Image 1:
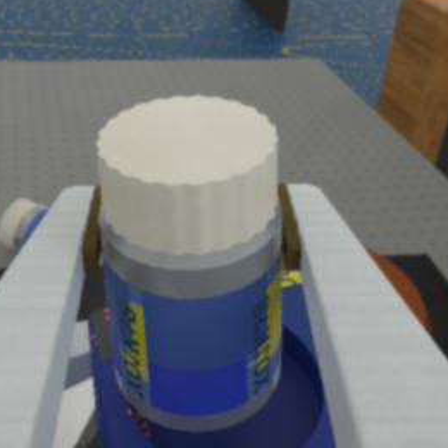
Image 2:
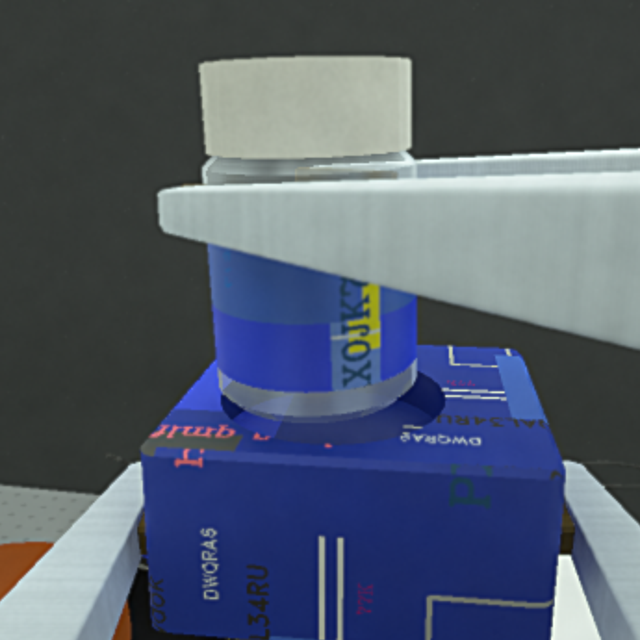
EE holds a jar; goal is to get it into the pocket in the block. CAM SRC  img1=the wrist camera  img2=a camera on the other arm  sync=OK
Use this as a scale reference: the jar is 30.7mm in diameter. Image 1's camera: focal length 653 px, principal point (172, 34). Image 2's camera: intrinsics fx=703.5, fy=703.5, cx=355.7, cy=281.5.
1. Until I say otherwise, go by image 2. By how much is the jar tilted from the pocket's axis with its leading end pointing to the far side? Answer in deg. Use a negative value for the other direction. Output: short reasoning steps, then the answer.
If it were straight, the jar would be seen about 68° from end-on
It's seen about 67° from end-on
Its back end leans 68 - 67 = 1° to the near side, so its leading end points to the far side
Final answer: 1

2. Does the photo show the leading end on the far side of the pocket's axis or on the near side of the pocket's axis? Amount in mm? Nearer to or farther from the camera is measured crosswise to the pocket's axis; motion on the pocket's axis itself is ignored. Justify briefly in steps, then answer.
Image 2: leading end at (318, 385), pocket at (333, 393)
Image 1: leading end at (197, 364), pocket at (224, 379)
Let g be the gap along the axis, d the offset away from image 2's camera, and s the offset to the right in image 2
s ≈ -2.4 mm
In image 2 it looks 1.3 mm out along the axis: 0.92 g + 0.39 d = 1.3
In image 1 it looks -5.0 mm across the axis (right is positive): 0.88 d + 0.47 s = -5.0
Solving: g = 3.3 mm, d = -4.4 mm
Final answer: near side, 4.4 mm

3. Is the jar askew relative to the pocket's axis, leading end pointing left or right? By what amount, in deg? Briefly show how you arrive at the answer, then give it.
Leading end at (318, 385)
30 mm back along its center line: (311, 195)
If it were straight, that would be at (318, 194)
The difference has a component of 7.3 px left
At about 6.81 px/mm, that's 7.3 / 6.81 = 1.1 mm
Its back end leans asin(1.1 / 30) = 2° that way, so its leading end points right
Final answer: right, 2°

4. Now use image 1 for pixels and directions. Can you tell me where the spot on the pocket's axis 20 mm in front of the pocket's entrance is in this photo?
(225, 295)

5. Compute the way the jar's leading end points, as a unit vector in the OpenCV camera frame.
[0.05, 0.94, 0.34]

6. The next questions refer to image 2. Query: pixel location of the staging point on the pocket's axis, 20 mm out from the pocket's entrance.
(334, 275)

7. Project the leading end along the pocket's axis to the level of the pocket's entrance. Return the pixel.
(318, 404)

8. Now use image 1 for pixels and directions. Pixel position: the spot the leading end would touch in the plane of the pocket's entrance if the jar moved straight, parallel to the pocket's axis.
(197, 377)
